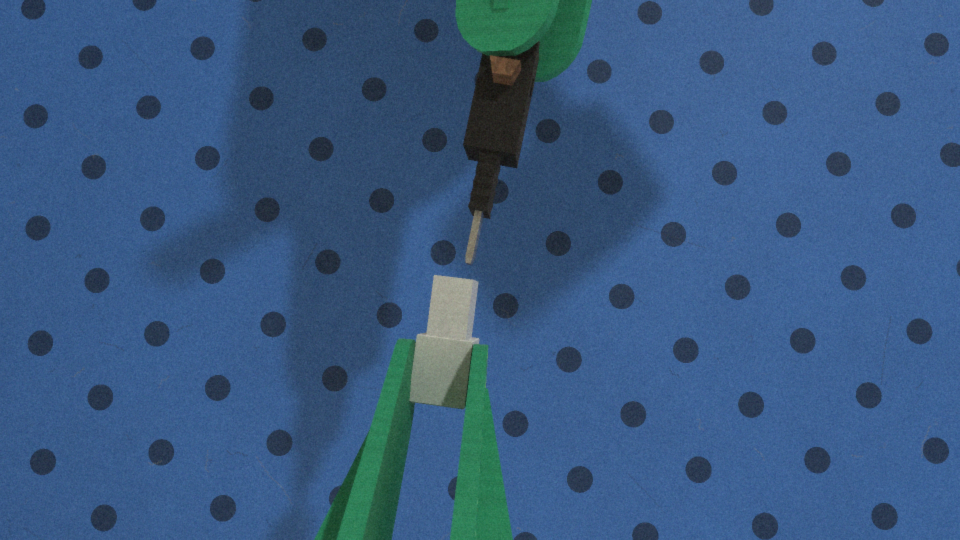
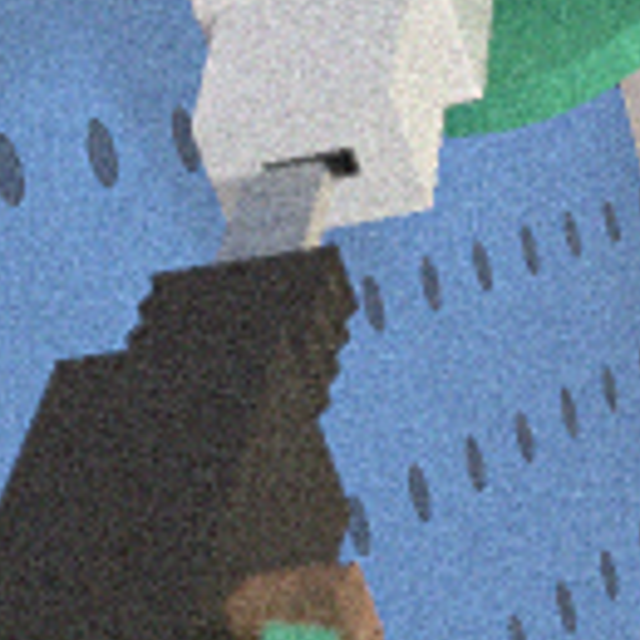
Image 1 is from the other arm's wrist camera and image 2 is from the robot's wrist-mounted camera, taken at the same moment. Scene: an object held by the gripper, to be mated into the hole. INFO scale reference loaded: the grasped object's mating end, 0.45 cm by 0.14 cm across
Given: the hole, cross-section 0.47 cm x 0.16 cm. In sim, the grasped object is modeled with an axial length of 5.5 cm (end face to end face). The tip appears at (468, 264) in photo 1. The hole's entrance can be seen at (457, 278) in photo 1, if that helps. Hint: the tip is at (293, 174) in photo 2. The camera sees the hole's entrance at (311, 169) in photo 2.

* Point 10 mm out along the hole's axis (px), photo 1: (463, 228)
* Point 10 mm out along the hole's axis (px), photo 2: (290, 289)
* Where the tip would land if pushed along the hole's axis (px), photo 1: (466, 279)

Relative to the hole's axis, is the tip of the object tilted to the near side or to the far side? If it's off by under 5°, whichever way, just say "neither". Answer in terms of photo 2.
neither

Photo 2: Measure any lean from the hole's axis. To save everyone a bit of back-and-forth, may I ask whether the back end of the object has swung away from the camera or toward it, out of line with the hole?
Toward
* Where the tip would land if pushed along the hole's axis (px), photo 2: (300, 138)

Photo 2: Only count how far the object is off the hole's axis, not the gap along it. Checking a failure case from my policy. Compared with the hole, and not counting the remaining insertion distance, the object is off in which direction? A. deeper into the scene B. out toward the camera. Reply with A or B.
B

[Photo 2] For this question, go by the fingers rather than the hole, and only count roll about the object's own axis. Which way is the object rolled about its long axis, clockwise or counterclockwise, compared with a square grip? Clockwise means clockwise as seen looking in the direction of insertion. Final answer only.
Counterclockwise
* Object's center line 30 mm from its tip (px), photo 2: (166, 550)

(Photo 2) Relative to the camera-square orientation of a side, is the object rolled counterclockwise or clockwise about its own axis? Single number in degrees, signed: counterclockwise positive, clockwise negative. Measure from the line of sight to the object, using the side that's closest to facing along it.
33

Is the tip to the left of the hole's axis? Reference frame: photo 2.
Yes

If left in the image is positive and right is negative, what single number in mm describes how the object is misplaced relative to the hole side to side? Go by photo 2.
+0.8 mm
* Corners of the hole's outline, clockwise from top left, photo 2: (263, 165), (350, 148), (360, 173), (273, 190)
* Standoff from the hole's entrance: 3.1 mm
